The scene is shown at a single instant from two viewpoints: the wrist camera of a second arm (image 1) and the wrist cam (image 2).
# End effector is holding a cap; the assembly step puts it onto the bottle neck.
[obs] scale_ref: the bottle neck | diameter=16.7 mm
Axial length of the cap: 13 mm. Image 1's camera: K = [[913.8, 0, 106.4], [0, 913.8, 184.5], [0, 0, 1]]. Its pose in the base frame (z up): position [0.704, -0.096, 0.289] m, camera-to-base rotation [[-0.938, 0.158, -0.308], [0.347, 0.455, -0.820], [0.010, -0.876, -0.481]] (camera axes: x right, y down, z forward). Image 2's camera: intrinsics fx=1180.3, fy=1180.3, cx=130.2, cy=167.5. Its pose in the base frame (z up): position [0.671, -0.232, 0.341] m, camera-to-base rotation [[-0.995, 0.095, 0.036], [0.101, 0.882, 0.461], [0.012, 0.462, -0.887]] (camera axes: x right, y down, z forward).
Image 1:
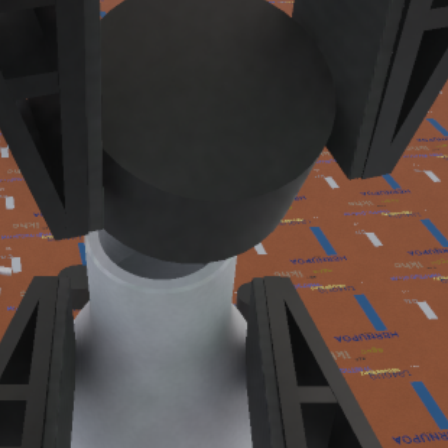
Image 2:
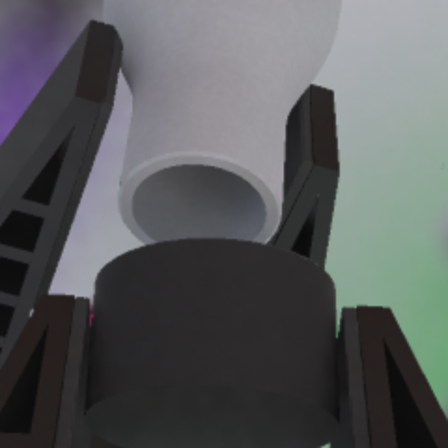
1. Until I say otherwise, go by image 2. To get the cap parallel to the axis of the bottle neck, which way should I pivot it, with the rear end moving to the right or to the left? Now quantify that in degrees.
4 deg left
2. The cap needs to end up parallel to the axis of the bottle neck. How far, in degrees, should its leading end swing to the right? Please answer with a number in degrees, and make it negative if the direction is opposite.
4
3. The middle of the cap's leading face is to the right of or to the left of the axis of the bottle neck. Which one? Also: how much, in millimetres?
2.3 mm right
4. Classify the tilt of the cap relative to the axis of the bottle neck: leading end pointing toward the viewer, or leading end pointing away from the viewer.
toward
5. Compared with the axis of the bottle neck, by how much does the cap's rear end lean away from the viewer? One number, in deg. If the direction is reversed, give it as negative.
15
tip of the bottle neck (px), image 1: (161, 227)
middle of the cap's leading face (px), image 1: (183, 159)
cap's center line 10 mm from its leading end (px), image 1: (200, 106)
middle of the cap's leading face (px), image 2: (214, 288)
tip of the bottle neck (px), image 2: (198, 211)
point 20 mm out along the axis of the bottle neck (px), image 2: (180, 377)
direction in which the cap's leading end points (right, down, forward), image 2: [0.06, -0.87, 0.48]
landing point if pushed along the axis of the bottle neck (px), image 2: (221, 211)
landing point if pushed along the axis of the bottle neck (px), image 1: (181, 221)
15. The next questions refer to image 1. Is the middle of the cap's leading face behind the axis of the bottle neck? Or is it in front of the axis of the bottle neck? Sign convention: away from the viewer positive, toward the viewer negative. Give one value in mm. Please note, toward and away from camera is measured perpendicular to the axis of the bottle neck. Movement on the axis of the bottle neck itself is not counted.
0.9
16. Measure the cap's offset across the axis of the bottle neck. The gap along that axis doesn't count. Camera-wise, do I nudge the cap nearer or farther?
nearer
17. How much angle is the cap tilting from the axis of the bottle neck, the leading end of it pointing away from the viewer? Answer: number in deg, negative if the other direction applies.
13
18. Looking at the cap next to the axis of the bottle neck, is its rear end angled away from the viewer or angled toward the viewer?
toward
